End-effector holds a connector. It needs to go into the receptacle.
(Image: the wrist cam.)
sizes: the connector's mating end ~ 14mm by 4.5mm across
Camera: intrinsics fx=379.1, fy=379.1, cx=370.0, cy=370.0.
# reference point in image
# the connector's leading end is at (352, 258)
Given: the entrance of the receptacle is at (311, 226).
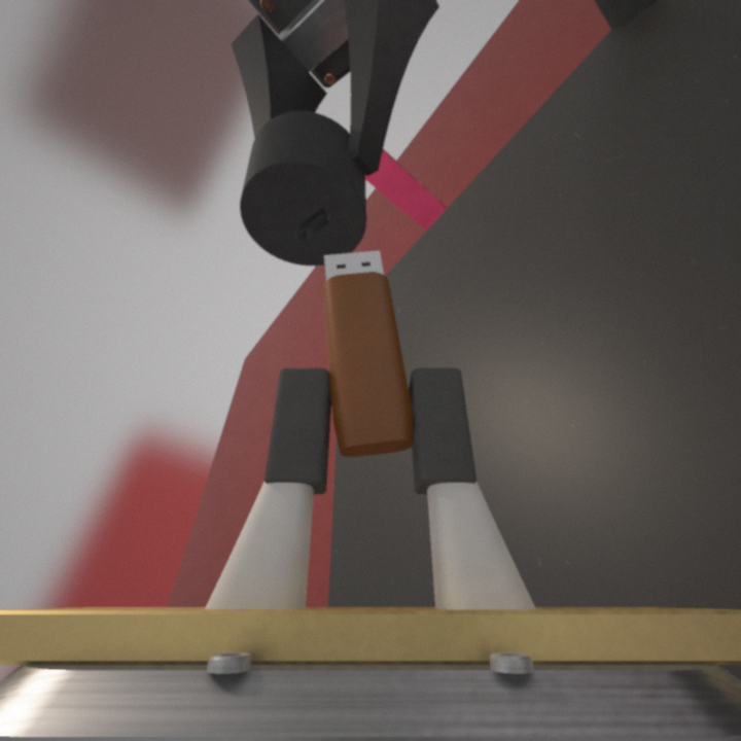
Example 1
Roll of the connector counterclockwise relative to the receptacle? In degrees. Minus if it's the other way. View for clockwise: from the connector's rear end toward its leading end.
-38
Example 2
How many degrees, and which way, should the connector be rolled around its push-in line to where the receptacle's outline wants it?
38° counterclockwise.
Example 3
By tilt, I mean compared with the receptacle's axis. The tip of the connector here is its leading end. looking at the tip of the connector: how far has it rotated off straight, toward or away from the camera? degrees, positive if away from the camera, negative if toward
-3°
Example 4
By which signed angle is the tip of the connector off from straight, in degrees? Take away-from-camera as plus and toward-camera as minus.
-3°
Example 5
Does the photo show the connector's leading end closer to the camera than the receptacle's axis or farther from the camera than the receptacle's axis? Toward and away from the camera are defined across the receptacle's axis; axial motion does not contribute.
Closer
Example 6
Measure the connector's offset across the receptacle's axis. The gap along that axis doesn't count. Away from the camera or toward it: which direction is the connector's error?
Toward the camera.
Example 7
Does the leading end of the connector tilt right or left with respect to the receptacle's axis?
Left
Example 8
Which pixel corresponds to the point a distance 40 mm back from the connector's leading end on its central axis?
(371, 403)
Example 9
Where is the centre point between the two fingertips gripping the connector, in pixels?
(370, 379)
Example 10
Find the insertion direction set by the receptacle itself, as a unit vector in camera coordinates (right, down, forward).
[-0.02, -0.87, 0.49]
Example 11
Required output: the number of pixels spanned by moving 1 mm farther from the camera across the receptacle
2.6
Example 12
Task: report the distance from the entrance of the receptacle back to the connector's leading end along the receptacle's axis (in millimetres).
25 mm
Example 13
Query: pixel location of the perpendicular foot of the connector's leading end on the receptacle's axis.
(306, 287)
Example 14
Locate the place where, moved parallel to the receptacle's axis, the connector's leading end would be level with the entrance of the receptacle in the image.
(352, 195)
